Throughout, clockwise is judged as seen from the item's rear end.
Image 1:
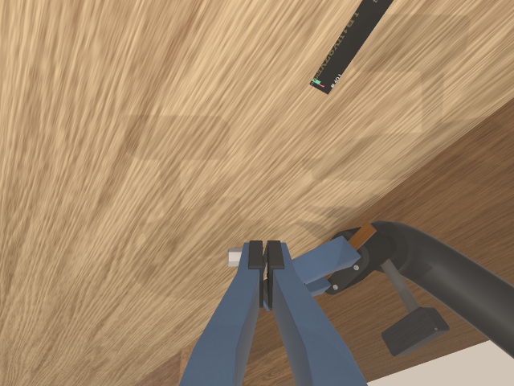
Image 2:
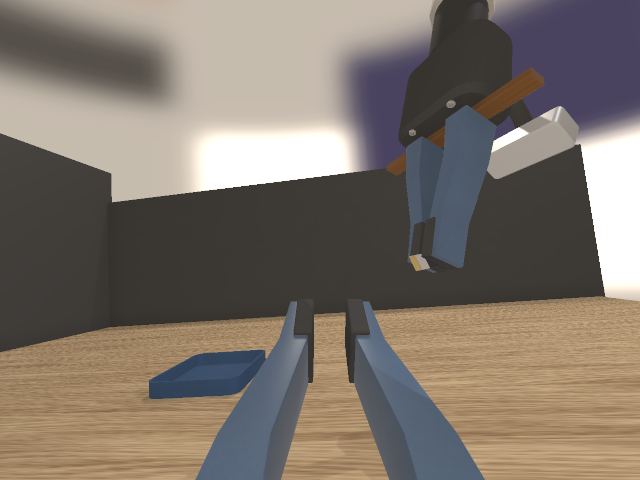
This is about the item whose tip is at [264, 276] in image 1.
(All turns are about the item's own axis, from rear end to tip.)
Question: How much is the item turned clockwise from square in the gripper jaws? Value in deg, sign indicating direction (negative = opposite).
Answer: 15
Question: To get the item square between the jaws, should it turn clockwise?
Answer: No
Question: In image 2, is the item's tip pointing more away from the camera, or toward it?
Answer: Toward
